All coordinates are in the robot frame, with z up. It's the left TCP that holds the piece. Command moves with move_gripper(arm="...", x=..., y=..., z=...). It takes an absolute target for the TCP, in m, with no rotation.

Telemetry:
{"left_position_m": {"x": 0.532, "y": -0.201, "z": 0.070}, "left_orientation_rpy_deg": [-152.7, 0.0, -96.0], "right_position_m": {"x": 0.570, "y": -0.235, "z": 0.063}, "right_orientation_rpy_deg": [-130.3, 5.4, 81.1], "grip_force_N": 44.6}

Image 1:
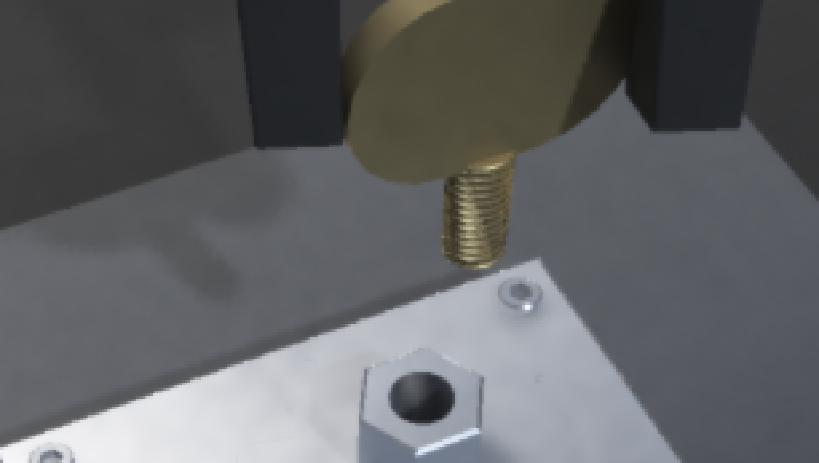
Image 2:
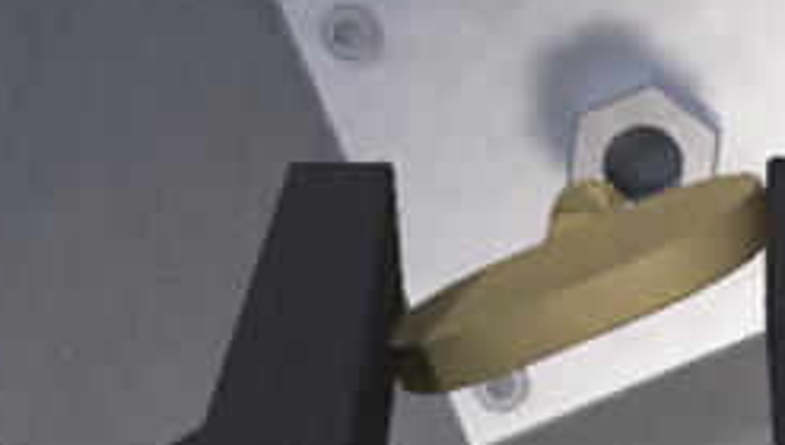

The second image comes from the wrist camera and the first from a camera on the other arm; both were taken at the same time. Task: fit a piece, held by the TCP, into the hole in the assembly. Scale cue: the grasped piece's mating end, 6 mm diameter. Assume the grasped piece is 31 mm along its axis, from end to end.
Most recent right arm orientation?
[-130.3, 5.4, 81.1]

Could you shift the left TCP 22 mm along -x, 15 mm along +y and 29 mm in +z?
move_gripper(arm="left", x=0.510, y=-0.186, z=0.099)

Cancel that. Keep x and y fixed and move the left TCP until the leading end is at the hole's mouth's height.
move_gripper(arm="left", x=0.532, y=-0.201, z=0.048)
